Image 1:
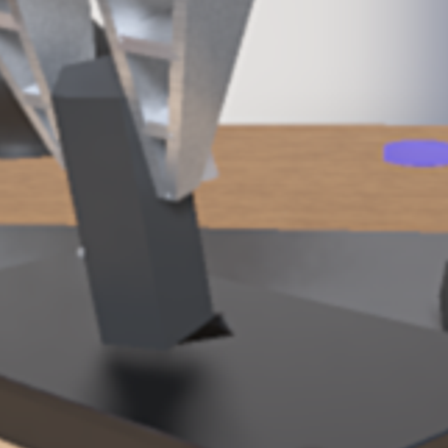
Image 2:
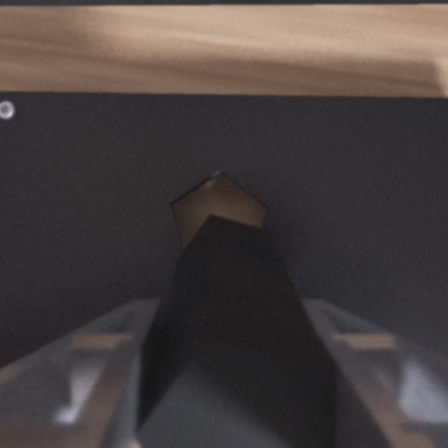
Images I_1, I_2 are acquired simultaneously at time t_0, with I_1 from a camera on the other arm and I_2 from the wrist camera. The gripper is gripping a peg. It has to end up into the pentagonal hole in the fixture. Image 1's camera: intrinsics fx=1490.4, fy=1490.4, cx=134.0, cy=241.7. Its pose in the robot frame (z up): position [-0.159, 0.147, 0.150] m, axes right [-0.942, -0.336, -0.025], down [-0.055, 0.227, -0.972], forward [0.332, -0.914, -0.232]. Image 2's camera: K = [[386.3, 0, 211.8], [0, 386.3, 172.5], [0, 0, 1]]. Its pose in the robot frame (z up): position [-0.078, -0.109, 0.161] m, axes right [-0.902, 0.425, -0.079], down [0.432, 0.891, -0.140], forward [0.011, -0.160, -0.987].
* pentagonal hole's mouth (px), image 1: (176, 327)
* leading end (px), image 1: (154, 321)
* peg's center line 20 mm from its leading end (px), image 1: (136, 226)
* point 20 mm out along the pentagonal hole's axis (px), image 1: (174, 225)
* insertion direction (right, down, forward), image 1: [0.03, 0.97, 0.23]
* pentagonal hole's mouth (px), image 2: (218, 222)
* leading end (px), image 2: (226, 259)
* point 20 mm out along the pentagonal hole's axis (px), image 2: (211, 221)
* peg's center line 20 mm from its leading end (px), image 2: (230, 299)
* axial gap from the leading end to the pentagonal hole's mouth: 4 mm
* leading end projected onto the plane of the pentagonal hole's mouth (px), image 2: (227, 257)
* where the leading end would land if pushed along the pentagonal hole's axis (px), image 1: (154, 339)

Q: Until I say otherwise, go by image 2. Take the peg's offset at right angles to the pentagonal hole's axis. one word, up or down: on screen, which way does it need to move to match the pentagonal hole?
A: up

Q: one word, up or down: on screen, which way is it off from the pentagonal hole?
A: down

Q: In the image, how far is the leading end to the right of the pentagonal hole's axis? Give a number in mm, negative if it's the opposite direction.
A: 2

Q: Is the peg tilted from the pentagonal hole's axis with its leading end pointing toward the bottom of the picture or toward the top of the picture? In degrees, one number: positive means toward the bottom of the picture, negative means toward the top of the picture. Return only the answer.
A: -16

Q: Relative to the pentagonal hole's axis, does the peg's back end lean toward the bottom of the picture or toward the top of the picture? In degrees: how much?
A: 16 deg down

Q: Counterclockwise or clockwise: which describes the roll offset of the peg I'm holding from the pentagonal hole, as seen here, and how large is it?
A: Counterclockwise, 21°.

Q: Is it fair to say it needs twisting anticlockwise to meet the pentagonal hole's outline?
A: No

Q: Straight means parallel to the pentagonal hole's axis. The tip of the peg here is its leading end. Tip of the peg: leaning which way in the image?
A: Left

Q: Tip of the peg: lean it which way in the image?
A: Right

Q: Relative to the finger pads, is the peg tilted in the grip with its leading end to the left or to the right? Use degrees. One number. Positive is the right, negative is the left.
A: 0
